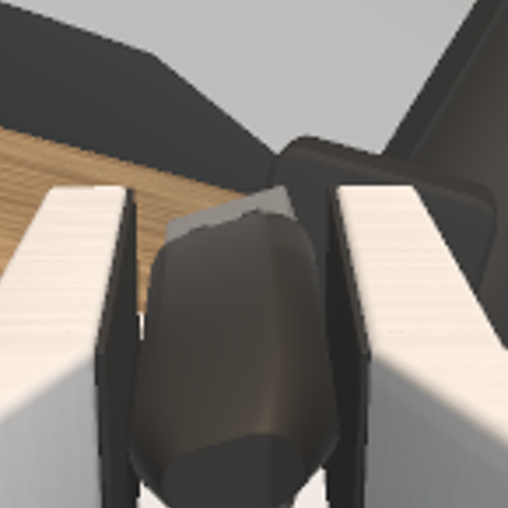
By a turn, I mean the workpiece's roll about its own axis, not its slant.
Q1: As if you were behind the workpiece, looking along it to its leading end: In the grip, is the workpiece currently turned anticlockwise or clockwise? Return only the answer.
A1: anticlockwise

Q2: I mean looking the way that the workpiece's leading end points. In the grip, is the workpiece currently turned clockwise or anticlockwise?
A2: anticlockwise
